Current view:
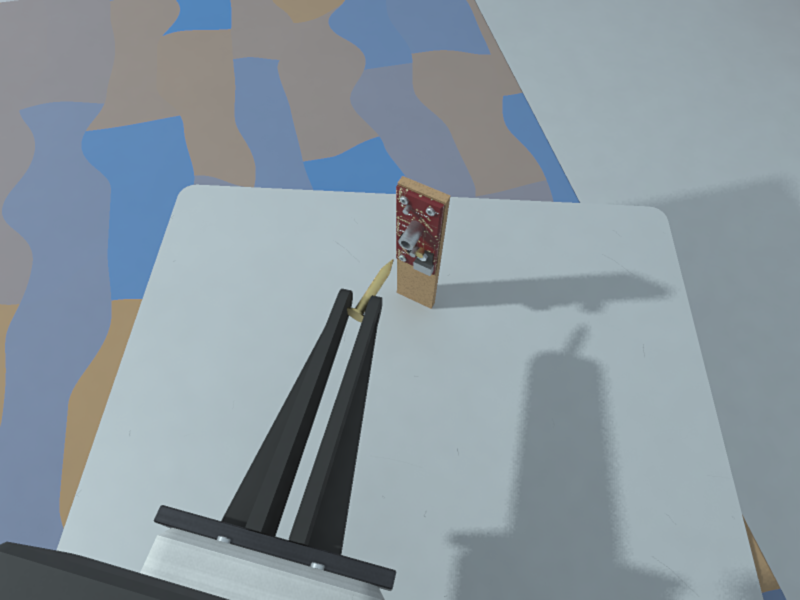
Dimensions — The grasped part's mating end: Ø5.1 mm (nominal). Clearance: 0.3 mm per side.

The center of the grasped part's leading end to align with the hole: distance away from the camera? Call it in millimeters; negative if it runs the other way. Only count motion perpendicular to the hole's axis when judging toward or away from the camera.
0

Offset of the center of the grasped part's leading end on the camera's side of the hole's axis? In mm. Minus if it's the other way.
0
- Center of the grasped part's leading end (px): [393, 259]
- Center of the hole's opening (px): [405, 244]
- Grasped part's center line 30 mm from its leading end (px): [361, 307]
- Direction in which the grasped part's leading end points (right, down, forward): [0.49, -0.78, 0.39]
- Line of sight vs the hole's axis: 59.1°
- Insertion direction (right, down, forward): [0.47, -0.77, 0.43]
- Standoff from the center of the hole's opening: 11 mm
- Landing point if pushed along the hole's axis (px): [403, 242]
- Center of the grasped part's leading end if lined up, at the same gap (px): [395, 261]
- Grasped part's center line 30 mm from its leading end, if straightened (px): [362, 306]
